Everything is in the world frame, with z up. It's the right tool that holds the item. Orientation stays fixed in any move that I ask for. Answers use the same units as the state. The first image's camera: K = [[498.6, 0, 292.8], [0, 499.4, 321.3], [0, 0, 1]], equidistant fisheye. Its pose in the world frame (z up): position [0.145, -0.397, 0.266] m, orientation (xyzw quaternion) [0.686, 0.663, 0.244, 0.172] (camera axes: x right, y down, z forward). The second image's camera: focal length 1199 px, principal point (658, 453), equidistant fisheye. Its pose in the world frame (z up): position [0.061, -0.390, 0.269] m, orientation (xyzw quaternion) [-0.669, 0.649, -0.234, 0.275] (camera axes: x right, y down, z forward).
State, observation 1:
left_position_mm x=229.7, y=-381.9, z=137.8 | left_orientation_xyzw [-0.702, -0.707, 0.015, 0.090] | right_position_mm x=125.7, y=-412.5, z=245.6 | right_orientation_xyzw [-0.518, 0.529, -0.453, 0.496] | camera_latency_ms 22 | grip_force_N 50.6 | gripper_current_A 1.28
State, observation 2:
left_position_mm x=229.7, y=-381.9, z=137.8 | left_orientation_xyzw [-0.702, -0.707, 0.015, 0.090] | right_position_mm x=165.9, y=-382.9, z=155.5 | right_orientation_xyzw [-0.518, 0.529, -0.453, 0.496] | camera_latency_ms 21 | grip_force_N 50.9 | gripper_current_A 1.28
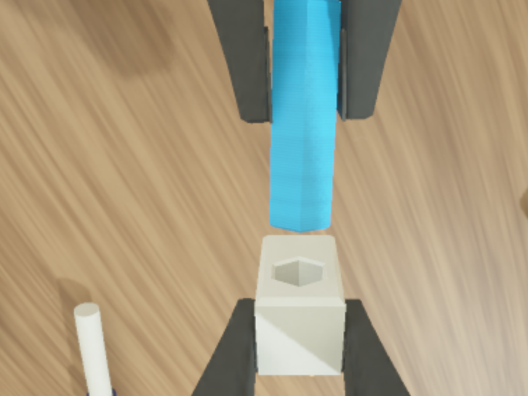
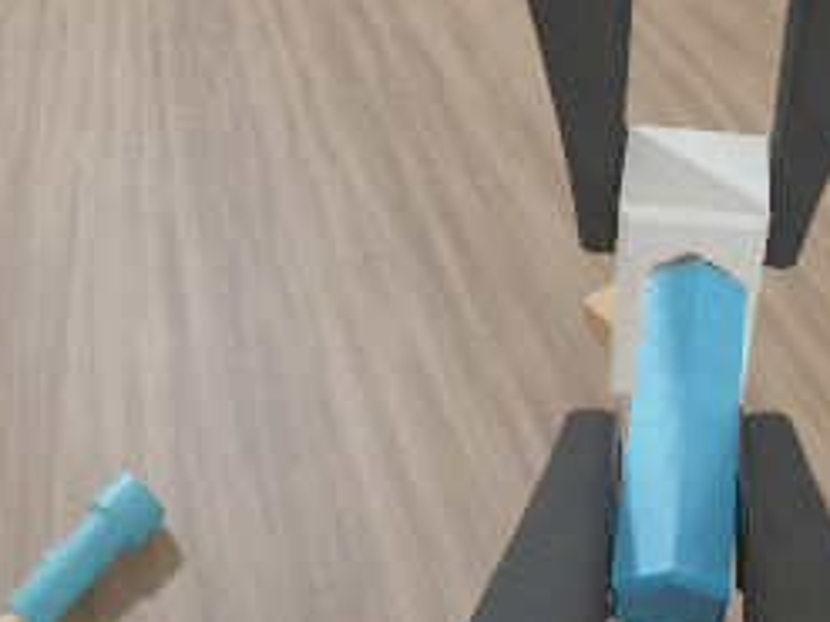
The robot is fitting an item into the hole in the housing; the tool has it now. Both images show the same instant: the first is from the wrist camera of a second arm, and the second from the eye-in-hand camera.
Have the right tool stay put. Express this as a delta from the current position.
x=0.0, y=0.0, z=0.0
